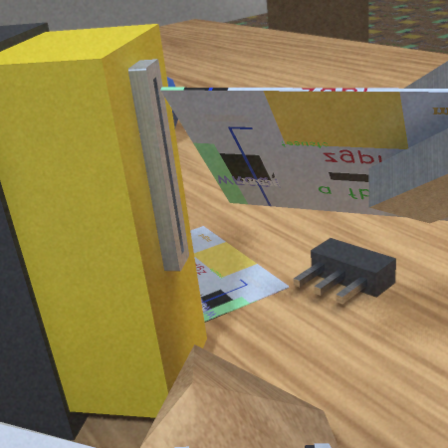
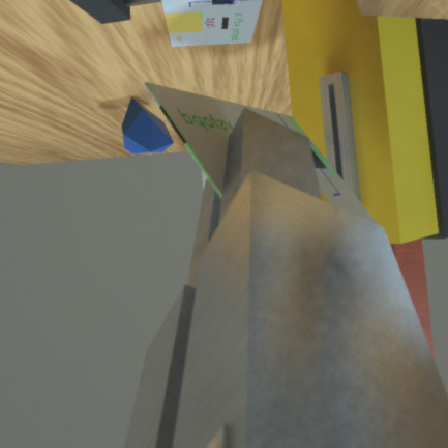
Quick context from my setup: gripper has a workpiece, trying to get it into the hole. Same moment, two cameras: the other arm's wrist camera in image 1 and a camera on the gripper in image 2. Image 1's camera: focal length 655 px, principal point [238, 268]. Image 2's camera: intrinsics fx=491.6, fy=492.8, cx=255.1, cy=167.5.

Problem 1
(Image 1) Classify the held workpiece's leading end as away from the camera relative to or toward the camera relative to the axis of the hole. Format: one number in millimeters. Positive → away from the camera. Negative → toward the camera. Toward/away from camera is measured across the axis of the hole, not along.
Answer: -6.2
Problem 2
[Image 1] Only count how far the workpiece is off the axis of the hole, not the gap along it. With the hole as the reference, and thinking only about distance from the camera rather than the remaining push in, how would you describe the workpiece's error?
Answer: Closer to the camera than the target
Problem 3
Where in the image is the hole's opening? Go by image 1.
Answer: [169, 171]
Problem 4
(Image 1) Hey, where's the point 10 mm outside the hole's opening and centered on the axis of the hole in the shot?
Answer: [201, 170]
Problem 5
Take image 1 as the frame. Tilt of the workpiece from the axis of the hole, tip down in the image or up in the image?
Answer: up
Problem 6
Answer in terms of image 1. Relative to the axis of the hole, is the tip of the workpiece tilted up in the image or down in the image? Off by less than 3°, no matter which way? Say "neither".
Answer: up
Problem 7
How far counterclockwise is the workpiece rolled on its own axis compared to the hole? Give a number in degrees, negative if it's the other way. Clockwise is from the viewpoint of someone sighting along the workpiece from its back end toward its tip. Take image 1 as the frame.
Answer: 34
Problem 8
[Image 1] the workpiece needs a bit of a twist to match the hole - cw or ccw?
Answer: cw
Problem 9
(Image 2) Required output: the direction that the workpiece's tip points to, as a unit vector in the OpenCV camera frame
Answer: [0.49, 0.01, 0.87]
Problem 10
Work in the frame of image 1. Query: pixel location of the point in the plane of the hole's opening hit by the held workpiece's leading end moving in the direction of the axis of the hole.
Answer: [162, 152]
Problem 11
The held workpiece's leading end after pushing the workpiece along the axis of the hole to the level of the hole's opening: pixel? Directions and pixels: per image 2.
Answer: [347, 168]
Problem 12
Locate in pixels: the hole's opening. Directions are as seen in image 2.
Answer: [337, 151]
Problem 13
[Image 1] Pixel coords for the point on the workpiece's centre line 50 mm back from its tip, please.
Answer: [371, 160]
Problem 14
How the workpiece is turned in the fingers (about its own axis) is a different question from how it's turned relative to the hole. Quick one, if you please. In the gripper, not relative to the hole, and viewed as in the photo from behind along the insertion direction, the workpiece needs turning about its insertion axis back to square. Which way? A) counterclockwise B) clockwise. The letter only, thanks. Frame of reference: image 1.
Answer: A
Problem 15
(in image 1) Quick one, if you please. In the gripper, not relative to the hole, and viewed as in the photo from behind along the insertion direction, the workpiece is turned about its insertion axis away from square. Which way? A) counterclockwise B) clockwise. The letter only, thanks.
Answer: B
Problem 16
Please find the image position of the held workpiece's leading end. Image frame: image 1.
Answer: [199, 152]
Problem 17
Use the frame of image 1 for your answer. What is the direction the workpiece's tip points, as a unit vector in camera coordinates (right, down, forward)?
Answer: [-0.91, -0.11, 0.40]
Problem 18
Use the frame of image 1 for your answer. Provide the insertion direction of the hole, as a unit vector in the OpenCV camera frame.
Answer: [-0.97, -0.02, 0.23]
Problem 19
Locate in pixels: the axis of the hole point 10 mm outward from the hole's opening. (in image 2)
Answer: [323, 150]
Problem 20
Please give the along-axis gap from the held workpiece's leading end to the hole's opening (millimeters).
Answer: 11.2 mm
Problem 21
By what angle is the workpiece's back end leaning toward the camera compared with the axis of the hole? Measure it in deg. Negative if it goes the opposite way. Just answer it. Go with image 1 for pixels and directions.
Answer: 11
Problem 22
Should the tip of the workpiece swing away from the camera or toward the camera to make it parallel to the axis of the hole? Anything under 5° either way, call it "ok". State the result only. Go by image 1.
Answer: toward
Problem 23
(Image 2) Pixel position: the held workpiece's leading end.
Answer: [332, 168]
